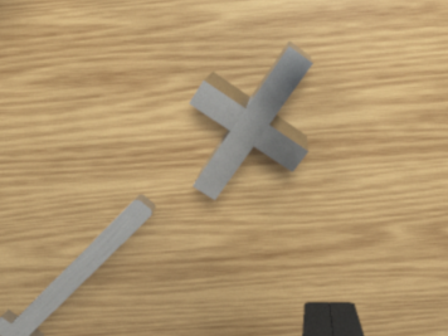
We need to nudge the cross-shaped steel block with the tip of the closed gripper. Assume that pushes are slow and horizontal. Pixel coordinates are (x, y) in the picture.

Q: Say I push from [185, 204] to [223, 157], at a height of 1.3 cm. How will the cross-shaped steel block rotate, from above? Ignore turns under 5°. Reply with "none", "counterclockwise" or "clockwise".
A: none
